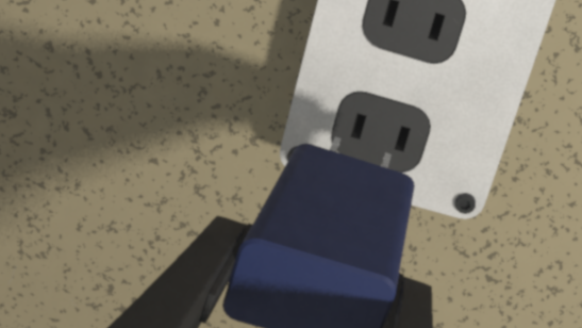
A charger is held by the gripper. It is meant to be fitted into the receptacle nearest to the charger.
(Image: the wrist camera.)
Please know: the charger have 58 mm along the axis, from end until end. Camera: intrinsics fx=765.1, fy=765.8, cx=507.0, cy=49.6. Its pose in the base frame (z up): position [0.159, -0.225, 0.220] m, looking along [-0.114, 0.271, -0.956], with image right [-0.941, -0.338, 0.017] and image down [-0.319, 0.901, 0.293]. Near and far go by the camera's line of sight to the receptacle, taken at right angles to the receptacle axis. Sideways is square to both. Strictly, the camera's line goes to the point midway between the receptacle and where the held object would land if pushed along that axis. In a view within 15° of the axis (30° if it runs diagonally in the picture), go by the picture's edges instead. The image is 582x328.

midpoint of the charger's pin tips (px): (359,156)
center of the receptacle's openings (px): (380,132)
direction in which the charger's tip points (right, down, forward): [-0.03, -0.30, 0.95]
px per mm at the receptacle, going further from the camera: 3.3
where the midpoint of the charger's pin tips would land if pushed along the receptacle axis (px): (375,115)
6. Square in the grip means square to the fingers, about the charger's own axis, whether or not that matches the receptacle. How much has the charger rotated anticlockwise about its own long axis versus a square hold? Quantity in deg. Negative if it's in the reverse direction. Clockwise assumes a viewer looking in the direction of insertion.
1
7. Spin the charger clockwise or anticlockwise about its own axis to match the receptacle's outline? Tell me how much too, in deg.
anticlockwise, 3°
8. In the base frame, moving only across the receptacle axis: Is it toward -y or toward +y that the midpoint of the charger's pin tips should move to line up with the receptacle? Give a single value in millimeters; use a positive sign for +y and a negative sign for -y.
4.5
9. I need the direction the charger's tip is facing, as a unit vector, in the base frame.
[0.02, 0.00, -1.00]
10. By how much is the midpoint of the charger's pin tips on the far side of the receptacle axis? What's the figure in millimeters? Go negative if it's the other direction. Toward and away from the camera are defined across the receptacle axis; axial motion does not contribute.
-4.4
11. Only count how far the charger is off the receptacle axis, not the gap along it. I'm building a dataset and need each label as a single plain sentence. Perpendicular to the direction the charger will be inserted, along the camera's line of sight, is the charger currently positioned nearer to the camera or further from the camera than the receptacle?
It is positioned nearer to the camera.
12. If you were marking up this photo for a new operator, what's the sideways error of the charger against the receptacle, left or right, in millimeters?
Left, 2.9 mm
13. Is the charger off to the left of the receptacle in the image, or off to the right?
It's off to the left.
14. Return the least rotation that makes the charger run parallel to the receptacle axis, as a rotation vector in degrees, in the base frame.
[0, 1, 0]
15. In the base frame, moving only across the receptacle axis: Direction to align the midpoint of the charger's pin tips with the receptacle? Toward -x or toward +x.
-x
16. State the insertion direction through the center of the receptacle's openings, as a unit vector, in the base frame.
[0.00, 0.00, -1.00]
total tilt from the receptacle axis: 1°
